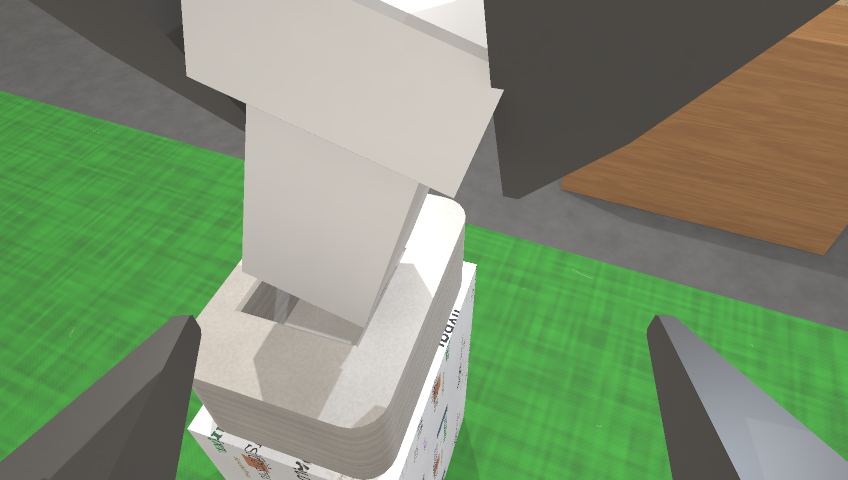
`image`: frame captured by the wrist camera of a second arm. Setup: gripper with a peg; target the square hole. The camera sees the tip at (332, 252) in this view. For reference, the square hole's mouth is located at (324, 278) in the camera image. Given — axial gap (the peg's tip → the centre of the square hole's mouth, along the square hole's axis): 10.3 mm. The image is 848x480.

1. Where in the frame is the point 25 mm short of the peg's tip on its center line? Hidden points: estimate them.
(347, 187)
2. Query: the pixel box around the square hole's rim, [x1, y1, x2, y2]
[239, 224, 402, 343]
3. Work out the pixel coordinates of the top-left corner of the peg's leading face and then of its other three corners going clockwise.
(304, 188), (409, 237), (364, 328), (241, 271)
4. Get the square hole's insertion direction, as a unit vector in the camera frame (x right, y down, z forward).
[0.02, 0.69, 0.73]
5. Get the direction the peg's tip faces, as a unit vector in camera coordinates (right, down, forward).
[-0.27, 0.61, 0.75]
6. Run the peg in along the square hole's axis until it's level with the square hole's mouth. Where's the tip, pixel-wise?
(337, 278)
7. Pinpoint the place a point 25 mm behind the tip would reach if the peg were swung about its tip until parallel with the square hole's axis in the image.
(316, 178)
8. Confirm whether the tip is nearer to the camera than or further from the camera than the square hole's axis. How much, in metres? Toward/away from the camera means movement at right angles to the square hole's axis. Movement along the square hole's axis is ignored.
nearer, 0.001 m
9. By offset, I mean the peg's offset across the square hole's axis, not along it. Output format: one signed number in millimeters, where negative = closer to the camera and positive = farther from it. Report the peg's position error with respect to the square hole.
-1
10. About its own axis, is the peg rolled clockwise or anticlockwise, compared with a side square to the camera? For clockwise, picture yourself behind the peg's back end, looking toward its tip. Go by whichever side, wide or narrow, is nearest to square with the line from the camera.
clockwise
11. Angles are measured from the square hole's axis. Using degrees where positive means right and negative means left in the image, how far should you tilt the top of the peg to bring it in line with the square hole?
-14.4°
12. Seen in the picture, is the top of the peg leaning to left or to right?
right
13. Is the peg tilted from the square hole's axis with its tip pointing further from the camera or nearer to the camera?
further
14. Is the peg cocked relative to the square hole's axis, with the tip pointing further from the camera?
yes
